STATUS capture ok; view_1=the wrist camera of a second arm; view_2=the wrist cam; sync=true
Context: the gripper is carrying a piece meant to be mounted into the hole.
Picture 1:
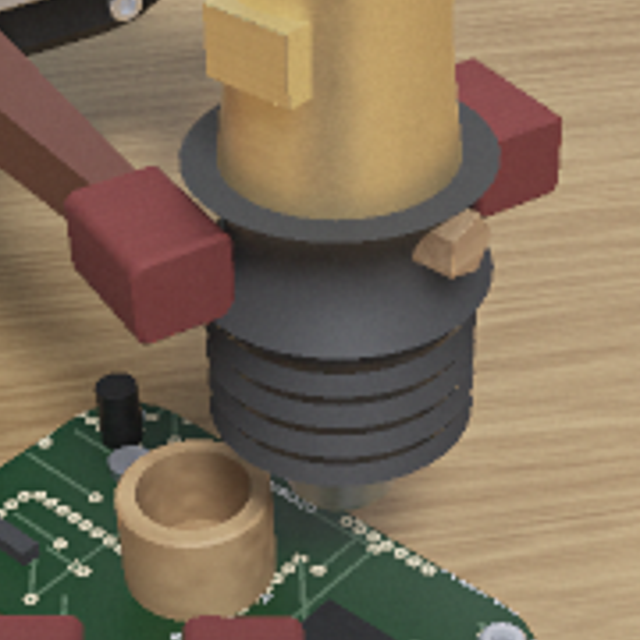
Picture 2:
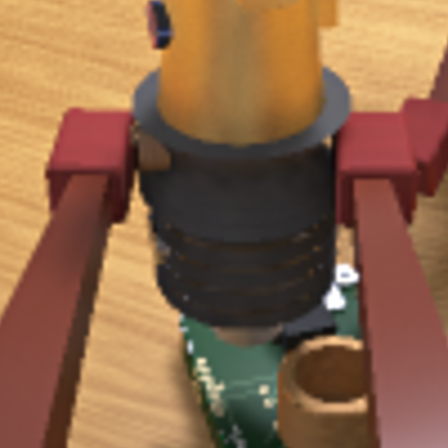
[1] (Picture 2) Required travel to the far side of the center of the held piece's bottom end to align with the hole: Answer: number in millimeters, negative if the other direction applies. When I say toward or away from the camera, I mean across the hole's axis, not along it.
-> -8.7
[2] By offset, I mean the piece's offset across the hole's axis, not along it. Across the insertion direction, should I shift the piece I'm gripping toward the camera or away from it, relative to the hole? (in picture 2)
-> I should shift it toward the camera.
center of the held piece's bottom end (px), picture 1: [341, 475]
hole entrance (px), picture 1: [193, 489]
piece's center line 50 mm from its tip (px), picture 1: [337, 58]
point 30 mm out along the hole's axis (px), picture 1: [172, 264]
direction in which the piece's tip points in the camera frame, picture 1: [0.04, 0.78, 0.62]
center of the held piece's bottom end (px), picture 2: [247, 322]
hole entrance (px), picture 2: [336, 373]
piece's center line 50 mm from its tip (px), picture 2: [240, 34]
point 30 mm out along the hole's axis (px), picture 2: [343, 214]
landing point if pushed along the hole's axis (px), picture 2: [247, 333]
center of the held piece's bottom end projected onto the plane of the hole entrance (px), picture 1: [341, 491]
